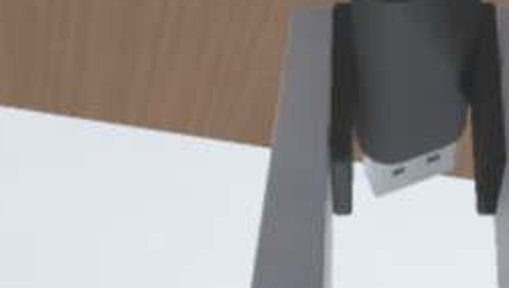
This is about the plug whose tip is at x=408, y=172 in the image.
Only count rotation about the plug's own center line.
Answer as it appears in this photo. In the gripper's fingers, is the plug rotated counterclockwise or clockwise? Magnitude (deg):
Counterclockwise, 23 degrees
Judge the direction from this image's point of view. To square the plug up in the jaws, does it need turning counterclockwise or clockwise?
Clockwise
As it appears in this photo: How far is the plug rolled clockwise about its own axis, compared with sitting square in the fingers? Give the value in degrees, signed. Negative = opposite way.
-23
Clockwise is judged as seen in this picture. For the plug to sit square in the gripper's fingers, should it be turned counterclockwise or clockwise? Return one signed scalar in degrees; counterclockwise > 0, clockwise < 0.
-23
